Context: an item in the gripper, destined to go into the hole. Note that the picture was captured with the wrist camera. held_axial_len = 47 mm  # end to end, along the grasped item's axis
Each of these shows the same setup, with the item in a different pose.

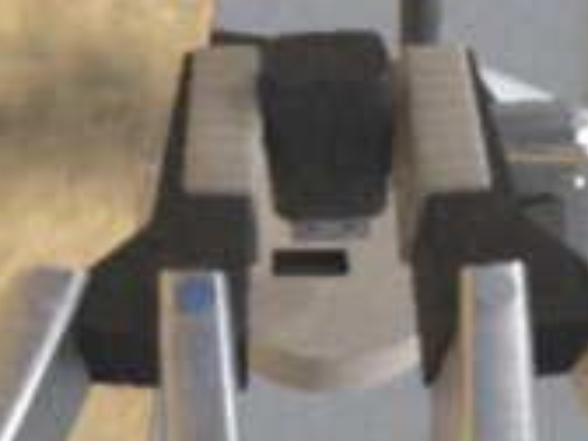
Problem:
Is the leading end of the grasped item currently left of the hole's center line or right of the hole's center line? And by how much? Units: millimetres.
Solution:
3 mm right
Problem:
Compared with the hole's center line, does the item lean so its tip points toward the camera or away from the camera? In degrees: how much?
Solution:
5° away
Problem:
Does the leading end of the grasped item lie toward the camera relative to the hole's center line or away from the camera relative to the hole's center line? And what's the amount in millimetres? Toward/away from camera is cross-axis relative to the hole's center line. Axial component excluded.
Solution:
1 mm away
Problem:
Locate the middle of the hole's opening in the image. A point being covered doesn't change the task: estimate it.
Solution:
(309, 262)

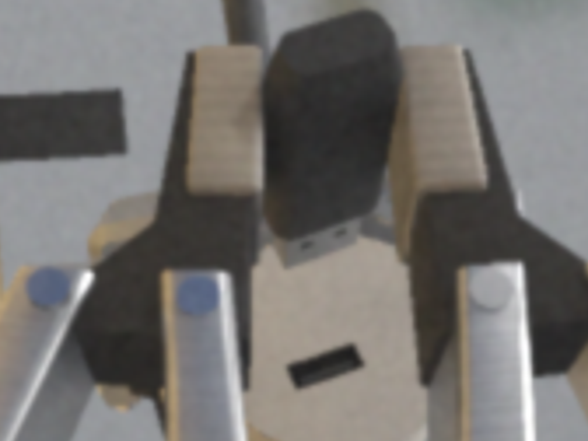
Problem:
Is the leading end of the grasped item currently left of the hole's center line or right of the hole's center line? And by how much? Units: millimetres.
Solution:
6 mm left
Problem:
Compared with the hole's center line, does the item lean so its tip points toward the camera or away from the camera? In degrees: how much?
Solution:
1° away
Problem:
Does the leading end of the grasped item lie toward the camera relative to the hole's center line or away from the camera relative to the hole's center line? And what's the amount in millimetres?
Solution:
8 mm away
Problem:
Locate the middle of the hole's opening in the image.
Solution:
(325, 366)
